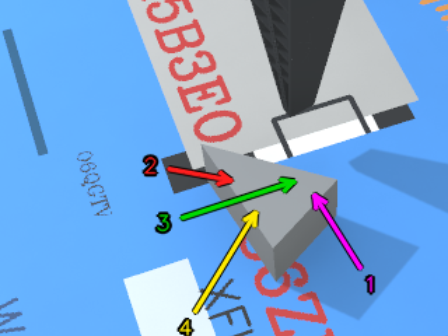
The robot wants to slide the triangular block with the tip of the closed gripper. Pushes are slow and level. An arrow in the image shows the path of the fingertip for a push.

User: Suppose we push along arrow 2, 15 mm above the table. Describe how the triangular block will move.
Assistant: It slides, and turns clockwise by about 20° (seen from above).

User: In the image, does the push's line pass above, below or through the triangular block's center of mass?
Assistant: Above it

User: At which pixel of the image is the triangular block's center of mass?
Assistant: [271, 207]

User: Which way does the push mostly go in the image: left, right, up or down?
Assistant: right

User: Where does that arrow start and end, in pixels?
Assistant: From [169, 169] to [230, 180]
